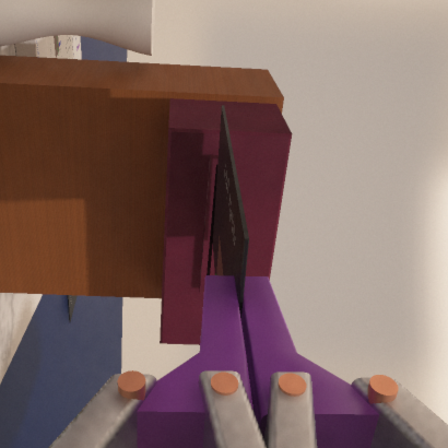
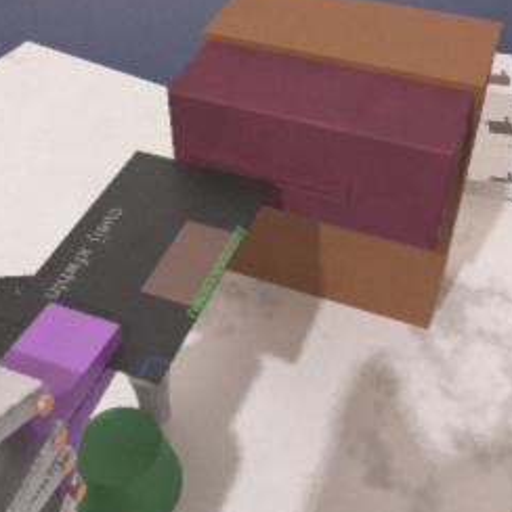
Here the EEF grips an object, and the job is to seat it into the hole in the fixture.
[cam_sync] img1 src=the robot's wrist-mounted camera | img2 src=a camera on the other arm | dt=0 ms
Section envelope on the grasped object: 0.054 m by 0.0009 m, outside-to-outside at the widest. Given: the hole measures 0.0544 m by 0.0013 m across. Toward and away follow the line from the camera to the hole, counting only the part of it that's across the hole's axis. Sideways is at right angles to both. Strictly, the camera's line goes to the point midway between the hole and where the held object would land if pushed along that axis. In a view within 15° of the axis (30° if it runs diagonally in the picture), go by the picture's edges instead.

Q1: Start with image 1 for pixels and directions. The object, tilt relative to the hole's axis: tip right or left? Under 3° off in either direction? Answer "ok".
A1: ok

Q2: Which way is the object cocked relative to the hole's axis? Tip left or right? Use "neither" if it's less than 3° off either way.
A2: neither

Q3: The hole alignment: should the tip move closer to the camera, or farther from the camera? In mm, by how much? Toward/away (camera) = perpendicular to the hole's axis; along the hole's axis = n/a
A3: farther, 22.3 mm

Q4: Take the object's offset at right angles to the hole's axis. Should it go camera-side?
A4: No.

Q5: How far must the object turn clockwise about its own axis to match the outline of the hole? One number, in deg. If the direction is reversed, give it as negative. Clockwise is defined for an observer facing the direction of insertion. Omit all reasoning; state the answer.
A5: 1

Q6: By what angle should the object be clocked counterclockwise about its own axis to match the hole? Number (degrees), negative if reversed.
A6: -1

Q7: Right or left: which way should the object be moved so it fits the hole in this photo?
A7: left

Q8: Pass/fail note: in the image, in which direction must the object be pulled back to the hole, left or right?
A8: Left

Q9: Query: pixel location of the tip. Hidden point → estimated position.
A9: (218, 178)

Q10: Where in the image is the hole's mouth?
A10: (212, 230)

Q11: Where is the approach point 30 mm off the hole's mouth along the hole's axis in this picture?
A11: (216, 276)

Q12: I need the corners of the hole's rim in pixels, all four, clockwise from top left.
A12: (216, 167), (219, 167), (208, 286), (205, 286)

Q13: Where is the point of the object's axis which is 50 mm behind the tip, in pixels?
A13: (226, 255)

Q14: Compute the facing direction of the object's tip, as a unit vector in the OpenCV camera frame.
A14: [0.00, -0.46, 0.89]

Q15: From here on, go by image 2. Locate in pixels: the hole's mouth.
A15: (265, 177)

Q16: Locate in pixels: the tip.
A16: (203, 166)

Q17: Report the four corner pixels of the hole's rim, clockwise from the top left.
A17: (197, 159), (336, 194), (336, 197), (197, 162)

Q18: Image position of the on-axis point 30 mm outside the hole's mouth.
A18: (231, 234)

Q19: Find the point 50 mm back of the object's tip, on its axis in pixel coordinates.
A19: (135, 263)

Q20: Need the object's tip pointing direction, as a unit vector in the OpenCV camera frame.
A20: [0.37, -0.61, 0.70]

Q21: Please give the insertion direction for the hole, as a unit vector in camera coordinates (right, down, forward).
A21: [0.37, -0.60, 0.71]

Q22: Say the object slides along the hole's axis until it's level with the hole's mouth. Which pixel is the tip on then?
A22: (206, 162)

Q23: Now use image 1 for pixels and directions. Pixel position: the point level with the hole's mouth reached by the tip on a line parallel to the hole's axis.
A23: (217, 175)

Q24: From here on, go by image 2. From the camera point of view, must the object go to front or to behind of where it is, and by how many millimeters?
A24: To front, 9.8 mm

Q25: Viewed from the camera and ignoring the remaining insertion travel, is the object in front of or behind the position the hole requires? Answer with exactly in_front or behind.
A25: behind
